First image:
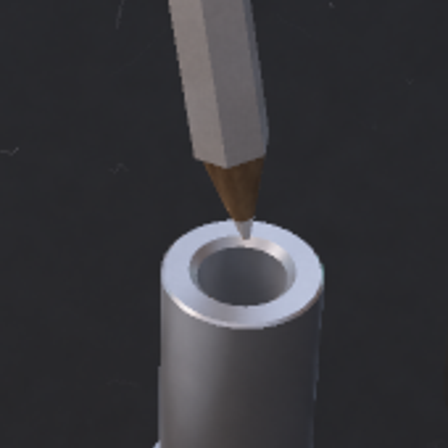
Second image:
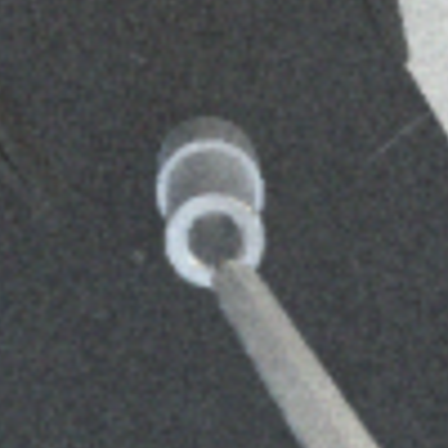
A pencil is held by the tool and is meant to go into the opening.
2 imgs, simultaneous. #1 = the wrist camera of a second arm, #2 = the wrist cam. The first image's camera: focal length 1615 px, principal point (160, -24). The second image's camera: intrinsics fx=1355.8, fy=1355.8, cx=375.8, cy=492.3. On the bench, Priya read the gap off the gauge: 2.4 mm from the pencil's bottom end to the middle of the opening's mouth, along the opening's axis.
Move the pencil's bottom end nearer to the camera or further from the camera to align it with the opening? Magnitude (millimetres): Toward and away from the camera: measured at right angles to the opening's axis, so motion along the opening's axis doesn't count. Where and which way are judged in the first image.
3.5 mm nearer

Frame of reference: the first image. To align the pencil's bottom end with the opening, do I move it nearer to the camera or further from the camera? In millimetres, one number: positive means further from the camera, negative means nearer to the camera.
-3.5

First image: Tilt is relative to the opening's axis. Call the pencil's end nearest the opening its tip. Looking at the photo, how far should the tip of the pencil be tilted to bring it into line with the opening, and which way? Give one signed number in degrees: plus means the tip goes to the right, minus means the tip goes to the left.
-9°

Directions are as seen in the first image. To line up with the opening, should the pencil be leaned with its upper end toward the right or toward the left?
Its upper end should be leaned toward the right.

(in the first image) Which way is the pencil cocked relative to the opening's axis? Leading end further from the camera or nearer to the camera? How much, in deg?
3 degrees nearer

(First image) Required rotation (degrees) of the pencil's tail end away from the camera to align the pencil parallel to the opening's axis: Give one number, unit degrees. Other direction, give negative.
-3

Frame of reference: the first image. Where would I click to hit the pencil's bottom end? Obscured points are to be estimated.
(246, 237)

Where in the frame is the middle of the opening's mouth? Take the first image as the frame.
(242, 269)

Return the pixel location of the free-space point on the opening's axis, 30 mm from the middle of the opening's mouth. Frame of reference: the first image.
(250, 76)

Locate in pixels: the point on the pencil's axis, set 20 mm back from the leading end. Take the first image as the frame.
(226, 106)

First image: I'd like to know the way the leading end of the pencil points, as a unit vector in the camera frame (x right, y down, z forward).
[0.15, 0.89, 0.44]

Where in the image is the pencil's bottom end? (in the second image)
(220, 260)

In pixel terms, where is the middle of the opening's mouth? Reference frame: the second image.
(214, 242)

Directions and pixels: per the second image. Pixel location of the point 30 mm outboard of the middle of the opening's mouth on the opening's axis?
(218, 289)

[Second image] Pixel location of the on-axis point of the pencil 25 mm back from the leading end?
(245, 300)

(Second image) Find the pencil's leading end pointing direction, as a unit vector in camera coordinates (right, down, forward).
[-0.30, -0.46, 0.84]

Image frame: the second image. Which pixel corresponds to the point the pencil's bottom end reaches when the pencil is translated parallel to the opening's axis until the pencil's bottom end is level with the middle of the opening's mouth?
(219, 257)

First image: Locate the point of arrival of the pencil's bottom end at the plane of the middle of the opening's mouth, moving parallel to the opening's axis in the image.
(245, 252)
